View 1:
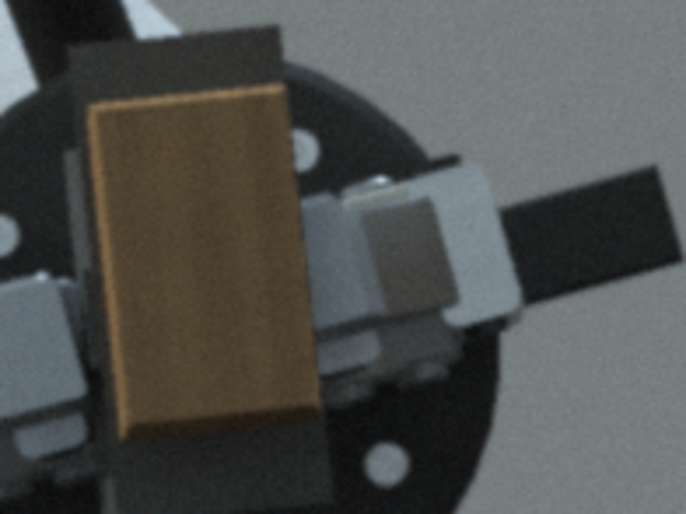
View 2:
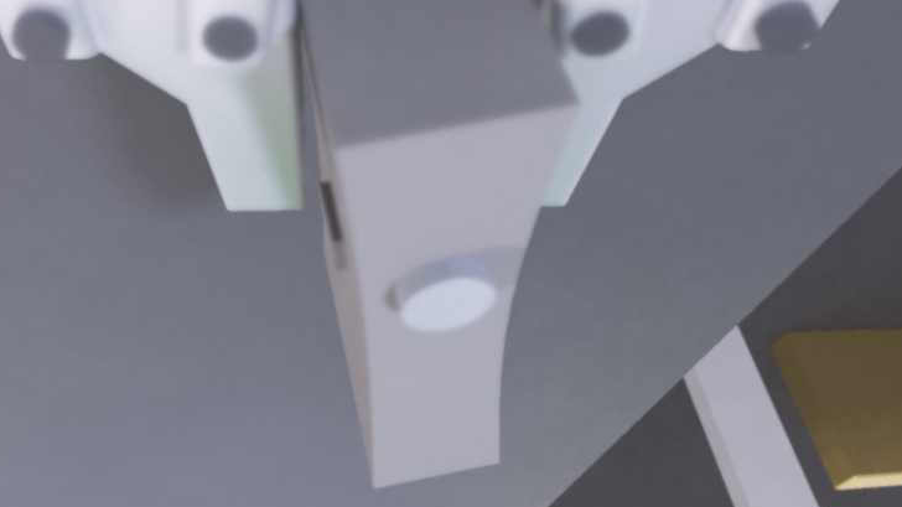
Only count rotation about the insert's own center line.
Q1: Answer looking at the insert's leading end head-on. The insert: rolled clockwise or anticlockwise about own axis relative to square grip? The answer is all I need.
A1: Clockwise
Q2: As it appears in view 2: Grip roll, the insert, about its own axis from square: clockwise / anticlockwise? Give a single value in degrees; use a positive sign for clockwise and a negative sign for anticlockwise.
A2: -9
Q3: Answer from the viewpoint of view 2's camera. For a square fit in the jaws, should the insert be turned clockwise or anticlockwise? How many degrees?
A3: 9° clockwise
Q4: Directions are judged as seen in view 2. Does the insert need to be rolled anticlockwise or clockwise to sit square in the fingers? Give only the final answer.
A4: Clockwise
